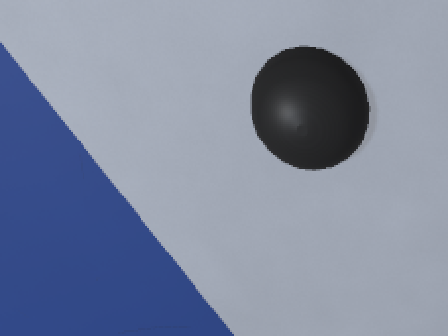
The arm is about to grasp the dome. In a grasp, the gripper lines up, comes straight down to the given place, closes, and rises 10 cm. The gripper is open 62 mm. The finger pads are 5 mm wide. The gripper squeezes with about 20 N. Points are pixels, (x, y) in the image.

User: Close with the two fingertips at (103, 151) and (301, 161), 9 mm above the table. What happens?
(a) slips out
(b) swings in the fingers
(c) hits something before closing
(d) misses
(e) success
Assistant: c
